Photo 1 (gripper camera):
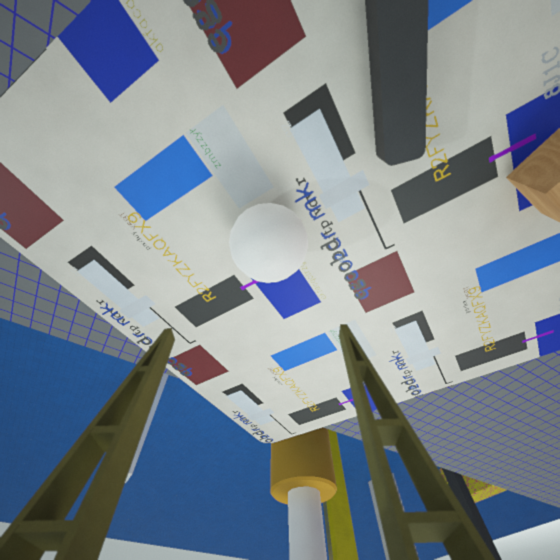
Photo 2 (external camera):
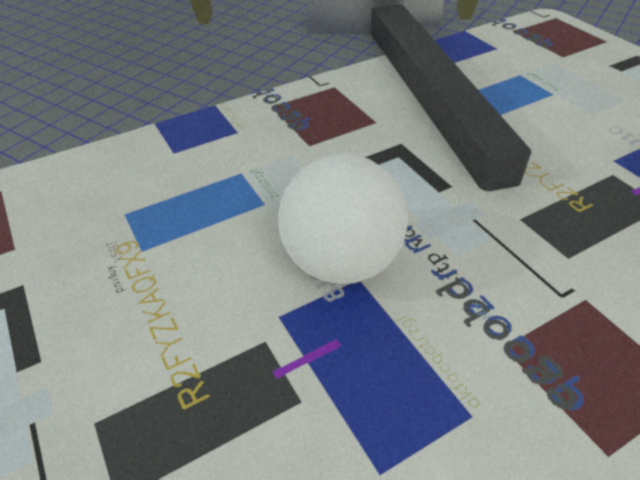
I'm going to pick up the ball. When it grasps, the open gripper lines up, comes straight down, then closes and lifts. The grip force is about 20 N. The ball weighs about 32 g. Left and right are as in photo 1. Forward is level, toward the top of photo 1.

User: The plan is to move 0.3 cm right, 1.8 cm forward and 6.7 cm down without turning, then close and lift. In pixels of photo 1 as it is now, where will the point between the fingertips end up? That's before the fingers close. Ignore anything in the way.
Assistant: (267, 221)

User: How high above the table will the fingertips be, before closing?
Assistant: 3.1 cm

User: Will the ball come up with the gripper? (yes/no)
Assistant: no

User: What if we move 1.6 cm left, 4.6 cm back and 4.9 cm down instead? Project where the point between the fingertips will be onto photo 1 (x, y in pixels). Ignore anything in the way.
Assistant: (238, 329)

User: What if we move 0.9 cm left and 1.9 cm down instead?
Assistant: (237, 301)
